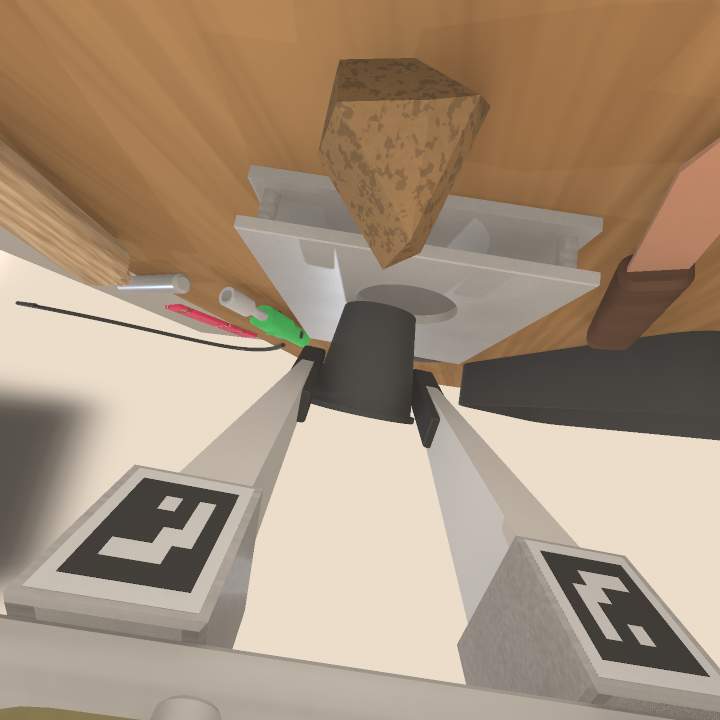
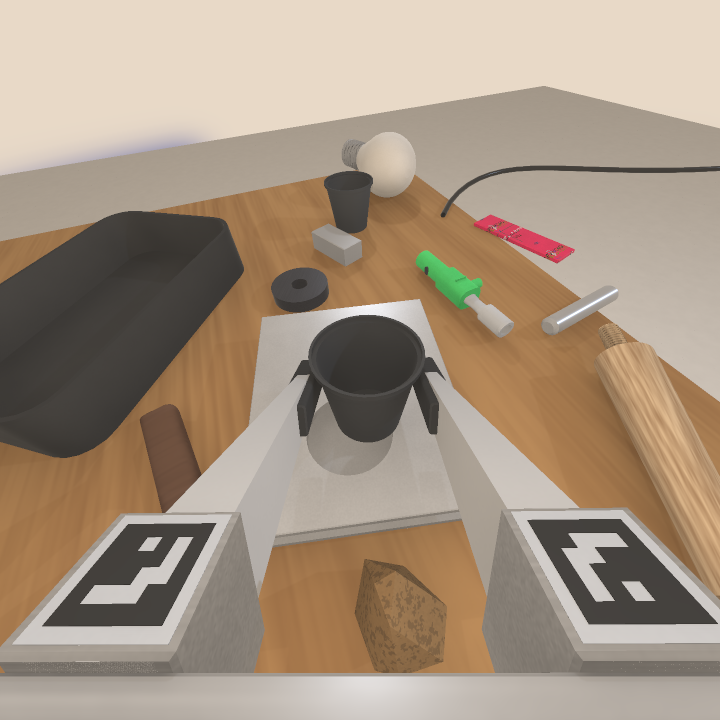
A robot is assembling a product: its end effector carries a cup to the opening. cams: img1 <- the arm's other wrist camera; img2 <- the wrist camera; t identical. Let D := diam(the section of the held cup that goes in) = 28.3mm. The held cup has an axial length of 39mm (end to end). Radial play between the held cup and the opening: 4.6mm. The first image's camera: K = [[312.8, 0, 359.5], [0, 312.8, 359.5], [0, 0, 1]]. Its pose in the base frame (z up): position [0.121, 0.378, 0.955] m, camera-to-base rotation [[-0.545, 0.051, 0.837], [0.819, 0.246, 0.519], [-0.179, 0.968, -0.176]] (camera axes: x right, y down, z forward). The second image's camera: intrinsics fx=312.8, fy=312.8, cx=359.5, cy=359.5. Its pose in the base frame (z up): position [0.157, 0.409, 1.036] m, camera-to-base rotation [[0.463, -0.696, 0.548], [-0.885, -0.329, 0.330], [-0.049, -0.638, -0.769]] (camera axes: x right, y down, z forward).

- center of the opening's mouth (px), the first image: (405, 306)
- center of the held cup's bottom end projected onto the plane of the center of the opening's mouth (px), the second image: (367, 416)
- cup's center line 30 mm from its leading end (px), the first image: (364, 388)
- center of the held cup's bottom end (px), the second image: (367, 413)
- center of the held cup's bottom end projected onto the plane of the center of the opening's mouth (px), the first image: (380, 308)
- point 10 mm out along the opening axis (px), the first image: (401, 332)
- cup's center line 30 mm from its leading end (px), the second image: (366, 367)
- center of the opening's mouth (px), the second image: (349, 432)
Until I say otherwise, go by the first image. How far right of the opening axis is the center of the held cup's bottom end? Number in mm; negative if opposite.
-9.1
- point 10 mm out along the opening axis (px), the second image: (347, 420)
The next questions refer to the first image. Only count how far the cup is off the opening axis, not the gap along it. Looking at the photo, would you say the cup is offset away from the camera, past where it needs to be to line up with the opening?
Yes
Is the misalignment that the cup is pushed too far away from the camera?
Yes
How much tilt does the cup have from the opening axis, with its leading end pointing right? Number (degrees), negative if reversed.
2
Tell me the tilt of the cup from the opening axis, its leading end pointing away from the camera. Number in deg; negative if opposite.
-4
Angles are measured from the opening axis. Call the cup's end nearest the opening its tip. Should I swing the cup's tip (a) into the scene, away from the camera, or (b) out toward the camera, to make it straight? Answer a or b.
a
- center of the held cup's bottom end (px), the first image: (380, 313)
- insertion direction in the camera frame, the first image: [0.18, -0.97, 0.18]
